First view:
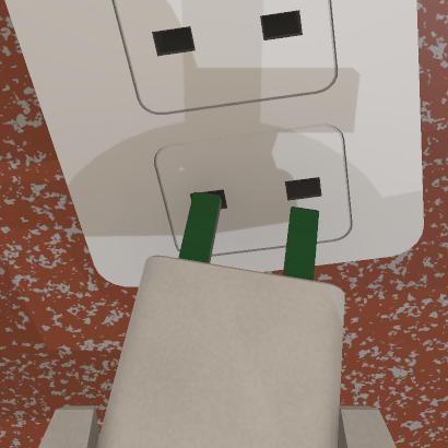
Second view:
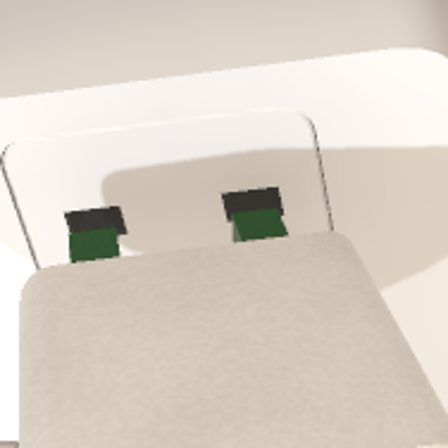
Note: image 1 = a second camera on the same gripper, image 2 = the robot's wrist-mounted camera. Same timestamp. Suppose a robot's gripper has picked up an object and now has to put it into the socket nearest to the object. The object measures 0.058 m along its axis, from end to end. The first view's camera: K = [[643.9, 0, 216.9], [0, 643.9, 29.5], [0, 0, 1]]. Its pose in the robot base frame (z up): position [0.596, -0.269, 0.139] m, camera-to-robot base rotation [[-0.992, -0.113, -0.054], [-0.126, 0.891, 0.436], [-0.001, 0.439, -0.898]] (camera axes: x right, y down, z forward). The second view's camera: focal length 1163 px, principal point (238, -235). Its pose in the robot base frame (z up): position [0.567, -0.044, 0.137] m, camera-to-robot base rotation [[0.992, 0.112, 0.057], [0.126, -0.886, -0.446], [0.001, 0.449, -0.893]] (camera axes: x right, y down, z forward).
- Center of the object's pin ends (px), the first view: (255, 204)
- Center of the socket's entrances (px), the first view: (255, 195)
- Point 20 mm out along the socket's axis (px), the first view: (261, 261)
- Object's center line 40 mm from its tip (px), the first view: (225, 400)
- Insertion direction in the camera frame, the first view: [0.00, -0.44, 0.90]
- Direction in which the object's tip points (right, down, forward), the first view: [0.18, -0.72, 0.67]
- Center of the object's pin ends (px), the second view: (174, 232)
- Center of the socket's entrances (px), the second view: (173, 214)
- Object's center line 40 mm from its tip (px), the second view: (224, 424)
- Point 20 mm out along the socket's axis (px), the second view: (166, 343)
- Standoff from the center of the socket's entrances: 3.1 mm
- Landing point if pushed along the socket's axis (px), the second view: (175, 214)
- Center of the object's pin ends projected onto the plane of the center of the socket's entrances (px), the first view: (254, 194)
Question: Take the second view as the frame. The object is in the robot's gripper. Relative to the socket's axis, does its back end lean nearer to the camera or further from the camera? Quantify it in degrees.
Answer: Nearer, 21.9 degrees
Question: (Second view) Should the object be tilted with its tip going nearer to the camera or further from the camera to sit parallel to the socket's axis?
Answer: Nearer
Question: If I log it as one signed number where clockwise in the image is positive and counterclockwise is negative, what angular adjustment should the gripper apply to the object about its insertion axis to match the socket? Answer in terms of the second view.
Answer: -9.4°
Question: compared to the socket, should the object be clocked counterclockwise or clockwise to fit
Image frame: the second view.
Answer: counterclockwise
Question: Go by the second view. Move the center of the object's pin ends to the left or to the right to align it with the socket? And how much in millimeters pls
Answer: Left, 0.2 mm
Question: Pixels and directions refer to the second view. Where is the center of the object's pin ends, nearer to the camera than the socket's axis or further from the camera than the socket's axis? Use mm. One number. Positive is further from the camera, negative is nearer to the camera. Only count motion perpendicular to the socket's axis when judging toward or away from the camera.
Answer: 0.0
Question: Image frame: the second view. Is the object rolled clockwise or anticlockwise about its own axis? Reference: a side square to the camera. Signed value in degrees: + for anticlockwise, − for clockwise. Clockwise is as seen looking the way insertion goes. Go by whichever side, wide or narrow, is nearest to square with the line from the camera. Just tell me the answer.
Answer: -11.4
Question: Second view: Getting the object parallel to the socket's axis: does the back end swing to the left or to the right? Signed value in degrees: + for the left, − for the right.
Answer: 8.9
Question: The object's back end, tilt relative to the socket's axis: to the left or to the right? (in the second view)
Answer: Right
